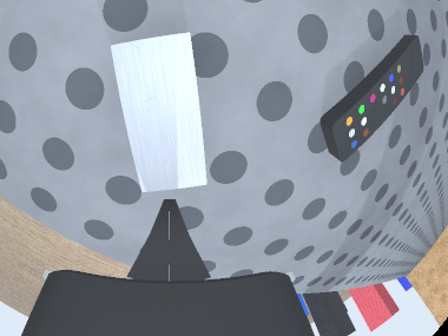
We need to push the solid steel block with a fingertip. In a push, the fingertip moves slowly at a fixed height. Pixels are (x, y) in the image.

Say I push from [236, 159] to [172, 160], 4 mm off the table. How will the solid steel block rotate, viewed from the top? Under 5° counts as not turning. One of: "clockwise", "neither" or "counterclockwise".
clockwise

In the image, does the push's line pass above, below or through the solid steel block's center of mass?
Below it

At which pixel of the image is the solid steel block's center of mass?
[163, 116]

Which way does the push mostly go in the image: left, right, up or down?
left
